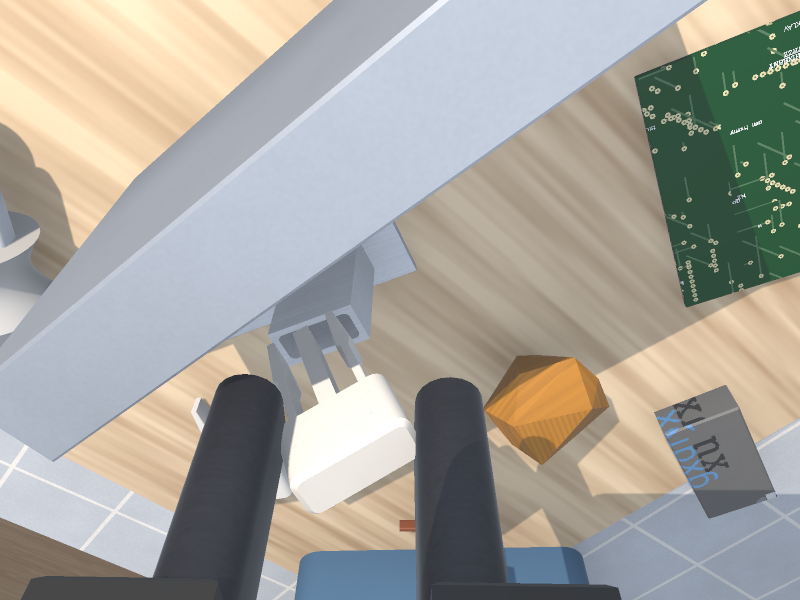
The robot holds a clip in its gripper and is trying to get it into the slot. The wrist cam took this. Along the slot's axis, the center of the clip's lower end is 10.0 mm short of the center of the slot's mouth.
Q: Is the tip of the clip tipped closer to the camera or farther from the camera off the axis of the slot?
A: Farther
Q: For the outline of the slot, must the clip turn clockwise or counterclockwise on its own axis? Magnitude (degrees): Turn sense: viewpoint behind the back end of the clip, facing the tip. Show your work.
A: Across its tip, its midline runs from (273,357) to (338,321)
Matched to the slot, that would run from (274,358) to (337,321)
So it's rolled about 1° clockwise
Final answer: Counterclockwise, 1 degree
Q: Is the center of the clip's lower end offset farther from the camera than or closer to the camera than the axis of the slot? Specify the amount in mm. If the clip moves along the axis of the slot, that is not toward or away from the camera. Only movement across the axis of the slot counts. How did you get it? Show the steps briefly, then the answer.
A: Tip at (306,339), slot at (318,336)
Gap along the axis ≈ 10.0 mm
Pushed straight in, it lands at (311,312)
Its miss has a component of 22.6 px closer to the camera
Scale that way ≈ 3.45 px/mm
Offset = 22.6 / 3.45 = 6.6 mm
Final answer: Closer, 6.6 mm
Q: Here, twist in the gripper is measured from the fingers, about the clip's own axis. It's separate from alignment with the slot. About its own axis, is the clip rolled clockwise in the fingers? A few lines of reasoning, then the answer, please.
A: Across its tip, its midline runs from (273,357) to (338,321)
Square in the fingers, that would run from (269,344) to (341,334)
So it's rolled about 25° counterclockwise
Final answer: No
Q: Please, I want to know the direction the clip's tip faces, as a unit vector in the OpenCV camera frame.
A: [-0.31, -0.42, 0.85]
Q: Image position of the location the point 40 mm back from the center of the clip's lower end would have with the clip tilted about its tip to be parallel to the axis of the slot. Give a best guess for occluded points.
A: (277,487)
